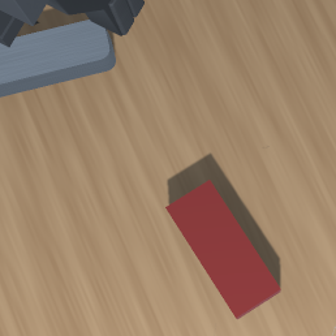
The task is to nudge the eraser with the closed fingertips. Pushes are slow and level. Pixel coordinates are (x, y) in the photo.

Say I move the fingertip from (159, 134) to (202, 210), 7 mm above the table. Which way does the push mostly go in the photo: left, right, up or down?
down

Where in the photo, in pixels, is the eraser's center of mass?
(223, 250)

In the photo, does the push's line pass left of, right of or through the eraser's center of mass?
Through it

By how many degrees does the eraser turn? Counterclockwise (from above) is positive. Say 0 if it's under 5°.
0
